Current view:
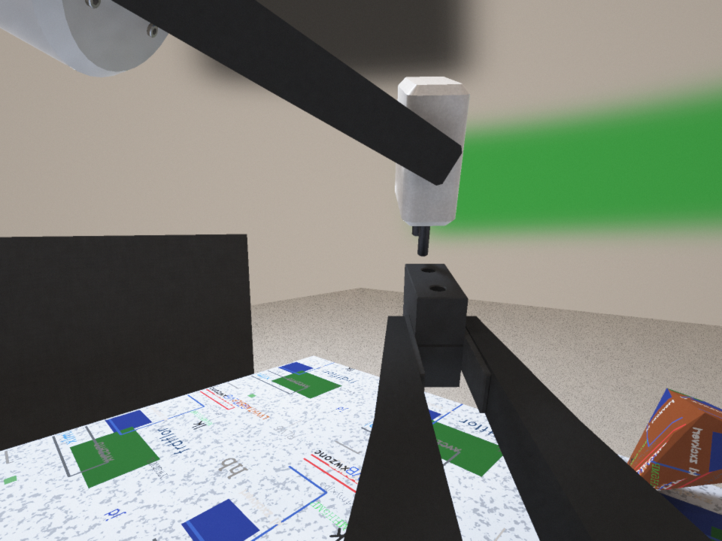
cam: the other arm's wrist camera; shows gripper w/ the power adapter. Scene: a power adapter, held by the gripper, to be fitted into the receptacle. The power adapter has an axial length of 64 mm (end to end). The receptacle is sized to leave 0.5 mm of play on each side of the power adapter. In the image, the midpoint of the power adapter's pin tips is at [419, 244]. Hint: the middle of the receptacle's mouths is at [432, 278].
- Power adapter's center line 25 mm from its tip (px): [423, 188]
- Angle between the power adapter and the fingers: 60 degrees
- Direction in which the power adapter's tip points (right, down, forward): [0.02, 0.86, 0.51]
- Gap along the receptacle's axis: 5.2 mm
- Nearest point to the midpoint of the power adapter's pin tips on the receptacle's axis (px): [433, 265]
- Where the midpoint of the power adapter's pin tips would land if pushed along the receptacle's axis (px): [418, 255]
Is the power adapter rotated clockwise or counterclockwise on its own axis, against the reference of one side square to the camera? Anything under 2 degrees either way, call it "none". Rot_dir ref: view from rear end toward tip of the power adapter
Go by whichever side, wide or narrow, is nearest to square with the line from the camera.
Counterclockwise
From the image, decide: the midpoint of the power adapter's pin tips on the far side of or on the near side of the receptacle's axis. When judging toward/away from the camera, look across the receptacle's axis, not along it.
Far side
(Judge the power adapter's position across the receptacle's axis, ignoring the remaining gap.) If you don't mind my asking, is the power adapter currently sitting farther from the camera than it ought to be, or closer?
farther
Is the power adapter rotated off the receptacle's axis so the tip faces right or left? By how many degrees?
Left, 1 degree
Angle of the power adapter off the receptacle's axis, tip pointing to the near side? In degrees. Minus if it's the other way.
-12
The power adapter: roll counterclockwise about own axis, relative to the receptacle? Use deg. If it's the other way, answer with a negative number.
0
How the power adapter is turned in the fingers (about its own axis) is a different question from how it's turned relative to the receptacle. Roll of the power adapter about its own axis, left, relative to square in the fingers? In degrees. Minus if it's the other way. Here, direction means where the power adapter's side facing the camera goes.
0
